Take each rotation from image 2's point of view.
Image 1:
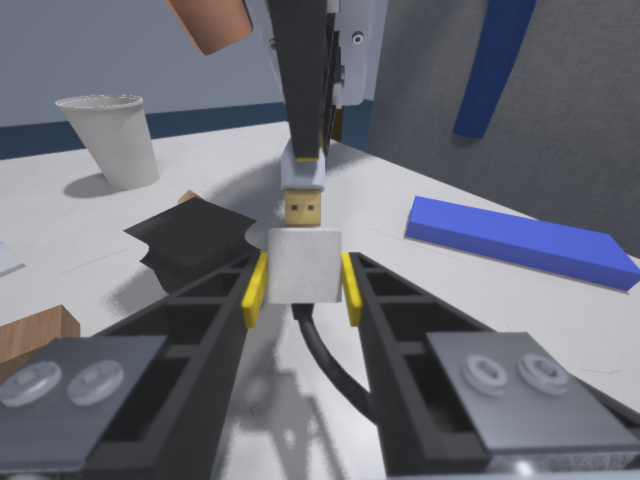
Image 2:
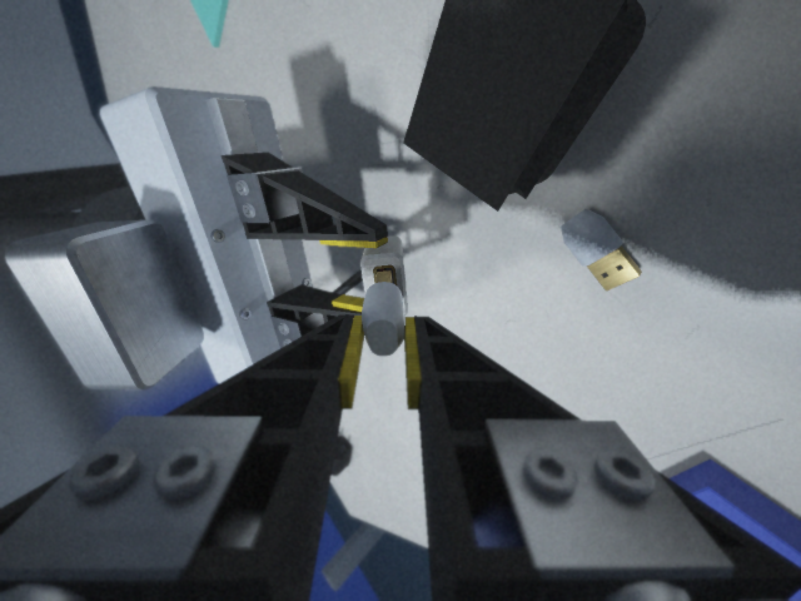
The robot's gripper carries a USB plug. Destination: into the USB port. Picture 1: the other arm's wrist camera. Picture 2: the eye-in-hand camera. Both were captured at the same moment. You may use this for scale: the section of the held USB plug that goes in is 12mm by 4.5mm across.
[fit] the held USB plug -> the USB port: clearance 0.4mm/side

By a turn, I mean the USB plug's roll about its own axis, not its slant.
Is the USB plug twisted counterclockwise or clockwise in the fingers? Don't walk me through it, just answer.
counterclockwise

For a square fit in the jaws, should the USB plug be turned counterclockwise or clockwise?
clockwise

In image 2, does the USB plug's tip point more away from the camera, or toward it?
away
